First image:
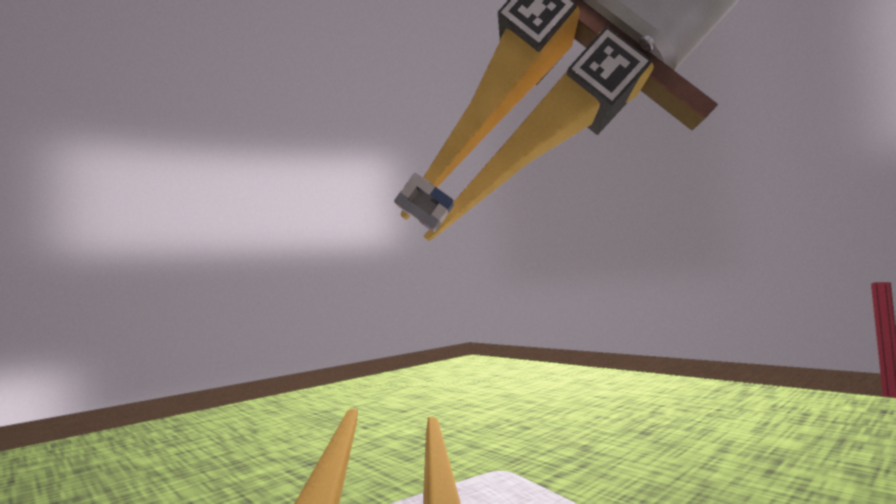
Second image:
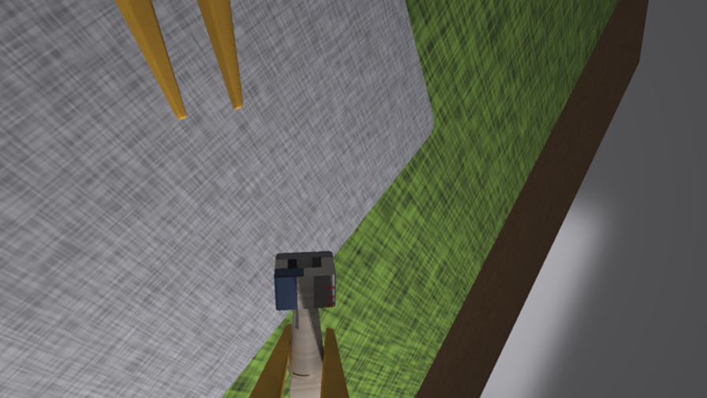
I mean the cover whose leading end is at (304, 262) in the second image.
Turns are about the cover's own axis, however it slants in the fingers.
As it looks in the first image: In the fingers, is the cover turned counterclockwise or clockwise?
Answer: Counterclockwise
